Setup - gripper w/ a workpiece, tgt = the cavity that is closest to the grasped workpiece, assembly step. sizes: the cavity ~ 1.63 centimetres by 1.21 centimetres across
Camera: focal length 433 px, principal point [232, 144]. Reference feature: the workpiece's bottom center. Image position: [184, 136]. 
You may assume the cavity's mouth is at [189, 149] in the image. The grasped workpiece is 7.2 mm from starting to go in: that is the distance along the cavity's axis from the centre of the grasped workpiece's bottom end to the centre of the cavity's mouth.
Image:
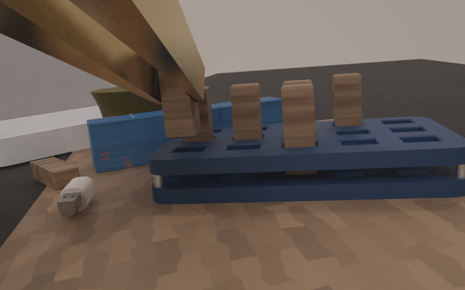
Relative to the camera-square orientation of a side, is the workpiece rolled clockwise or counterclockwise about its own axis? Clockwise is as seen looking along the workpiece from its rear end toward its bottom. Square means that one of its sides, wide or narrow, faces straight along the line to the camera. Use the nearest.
Clockwise
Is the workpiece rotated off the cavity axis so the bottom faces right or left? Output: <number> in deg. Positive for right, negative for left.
0.8
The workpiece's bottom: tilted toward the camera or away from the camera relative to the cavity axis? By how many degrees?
Toward, 1.8°
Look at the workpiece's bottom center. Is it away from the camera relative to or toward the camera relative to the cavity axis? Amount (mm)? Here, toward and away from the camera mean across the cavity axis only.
Hard to tell from this view: probably between 8 mm toward and 3 mm away. I'd look again from closer, or from another side.
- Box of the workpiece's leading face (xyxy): [168, 134, 199, 138]
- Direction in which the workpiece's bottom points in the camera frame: [0.10, 0.98, 0.18]
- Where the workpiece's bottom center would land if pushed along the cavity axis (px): [185, 150]
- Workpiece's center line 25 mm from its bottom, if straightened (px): [179, 87]
